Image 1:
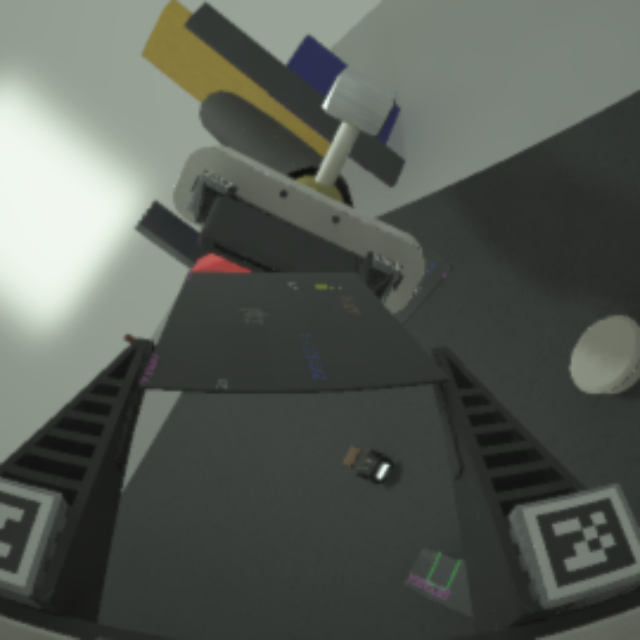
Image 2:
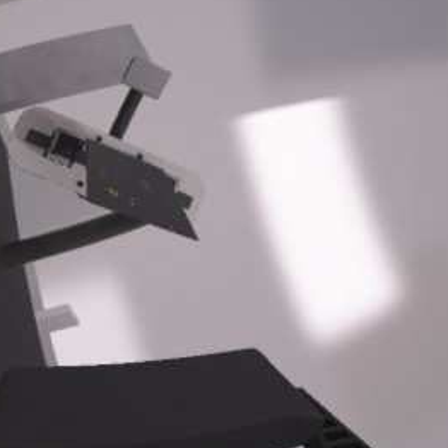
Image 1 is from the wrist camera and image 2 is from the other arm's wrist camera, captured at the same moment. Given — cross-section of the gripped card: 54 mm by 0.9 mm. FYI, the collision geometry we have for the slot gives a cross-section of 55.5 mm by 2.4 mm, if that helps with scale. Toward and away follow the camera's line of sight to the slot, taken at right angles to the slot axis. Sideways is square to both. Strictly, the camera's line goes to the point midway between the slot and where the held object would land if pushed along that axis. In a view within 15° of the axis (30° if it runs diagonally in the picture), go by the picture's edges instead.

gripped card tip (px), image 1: (272, 274)
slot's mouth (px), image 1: (271, 271)
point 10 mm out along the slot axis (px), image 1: (268, 283)
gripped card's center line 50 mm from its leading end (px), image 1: (283, 324)
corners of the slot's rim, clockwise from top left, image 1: (215, 243), (327, 292), (325, 296), (213, 248)
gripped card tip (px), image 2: (146, 222)
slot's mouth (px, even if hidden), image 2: (149, 373)
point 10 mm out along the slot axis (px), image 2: (144, 358)
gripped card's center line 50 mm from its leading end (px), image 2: (132, 176)
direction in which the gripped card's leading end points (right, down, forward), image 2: [0.18, 0.42, -0.89]
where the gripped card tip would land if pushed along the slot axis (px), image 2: (180, 253)
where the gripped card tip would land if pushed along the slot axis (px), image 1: (287, 197)

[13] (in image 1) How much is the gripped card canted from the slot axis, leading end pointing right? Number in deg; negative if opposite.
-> -5.2

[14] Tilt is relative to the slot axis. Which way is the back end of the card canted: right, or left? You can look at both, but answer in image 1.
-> It's canted right.

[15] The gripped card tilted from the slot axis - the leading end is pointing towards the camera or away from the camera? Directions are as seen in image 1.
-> away

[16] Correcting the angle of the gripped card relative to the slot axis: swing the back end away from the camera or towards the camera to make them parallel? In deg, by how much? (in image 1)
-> away, 20.4°

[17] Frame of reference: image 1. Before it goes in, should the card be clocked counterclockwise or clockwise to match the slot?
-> clockwise

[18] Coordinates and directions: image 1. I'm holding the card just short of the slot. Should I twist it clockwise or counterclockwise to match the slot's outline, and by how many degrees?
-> Clockwise, 23.8 degrees.

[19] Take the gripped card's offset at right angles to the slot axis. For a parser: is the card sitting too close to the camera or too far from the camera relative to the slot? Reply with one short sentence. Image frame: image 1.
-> It is too close to the camera.

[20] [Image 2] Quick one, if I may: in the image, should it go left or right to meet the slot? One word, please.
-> left

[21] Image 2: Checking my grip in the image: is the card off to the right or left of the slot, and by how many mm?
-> Right, 25 mm

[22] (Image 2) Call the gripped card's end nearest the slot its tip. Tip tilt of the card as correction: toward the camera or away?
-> As correction, the tip should be tilted 19.0° toward the camera.

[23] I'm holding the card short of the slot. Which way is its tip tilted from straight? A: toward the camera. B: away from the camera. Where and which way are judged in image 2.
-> B

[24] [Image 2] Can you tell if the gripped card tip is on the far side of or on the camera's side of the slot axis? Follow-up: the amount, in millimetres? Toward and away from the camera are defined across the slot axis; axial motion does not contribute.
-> camera's side, 29 mm

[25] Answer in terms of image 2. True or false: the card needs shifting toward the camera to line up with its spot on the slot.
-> False
